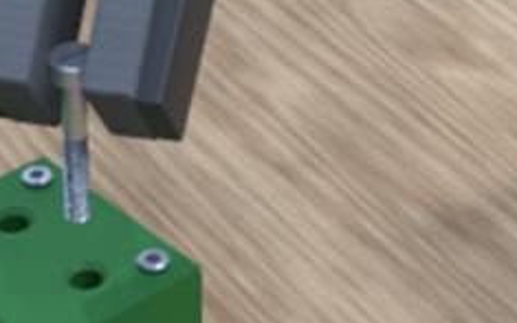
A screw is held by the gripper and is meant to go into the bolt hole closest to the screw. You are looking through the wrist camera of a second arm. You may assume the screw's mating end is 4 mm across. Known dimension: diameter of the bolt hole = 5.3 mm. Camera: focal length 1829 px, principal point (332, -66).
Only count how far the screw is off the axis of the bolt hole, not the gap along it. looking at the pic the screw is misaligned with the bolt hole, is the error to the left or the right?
to the left

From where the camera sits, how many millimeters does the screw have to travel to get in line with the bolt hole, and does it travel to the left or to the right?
0.9 mm, to the right

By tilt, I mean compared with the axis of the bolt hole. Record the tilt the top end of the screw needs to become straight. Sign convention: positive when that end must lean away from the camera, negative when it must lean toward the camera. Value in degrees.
2°
